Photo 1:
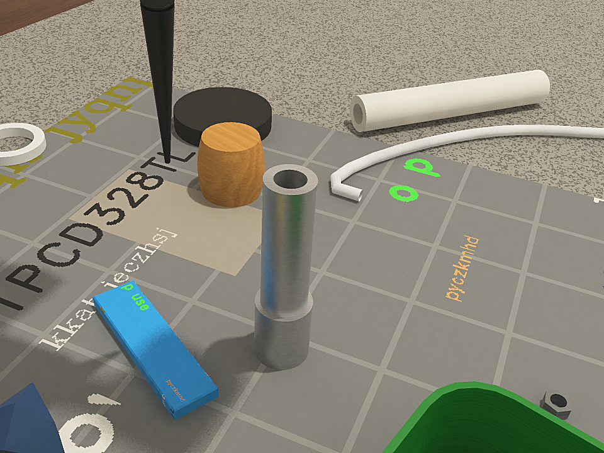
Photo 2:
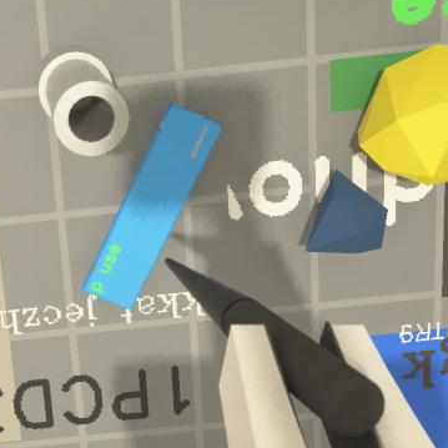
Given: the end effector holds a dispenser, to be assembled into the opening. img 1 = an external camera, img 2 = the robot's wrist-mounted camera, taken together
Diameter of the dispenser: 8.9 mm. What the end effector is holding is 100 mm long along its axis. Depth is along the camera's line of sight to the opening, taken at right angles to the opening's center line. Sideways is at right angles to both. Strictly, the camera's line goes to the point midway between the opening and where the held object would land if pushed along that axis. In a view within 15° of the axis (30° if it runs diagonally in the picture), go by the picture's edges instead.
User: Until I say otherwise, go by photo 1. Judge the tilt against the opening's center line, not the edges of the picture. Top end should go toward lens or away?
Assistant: away
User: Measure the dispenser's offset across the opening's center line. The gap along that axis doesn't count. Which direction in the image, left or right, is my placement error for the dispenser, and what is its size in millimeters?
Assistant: Left, 39.7 mm
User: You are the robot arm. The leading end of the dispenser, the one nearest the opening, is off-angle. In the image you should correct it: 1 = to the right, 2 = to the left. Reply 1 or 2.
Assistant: 1
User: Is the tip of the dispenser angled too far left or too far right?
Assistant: Too far left
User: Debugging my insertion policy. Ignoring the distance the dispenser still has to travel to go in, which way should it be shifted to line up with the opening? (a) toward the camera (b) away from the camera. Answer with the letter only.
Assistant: a
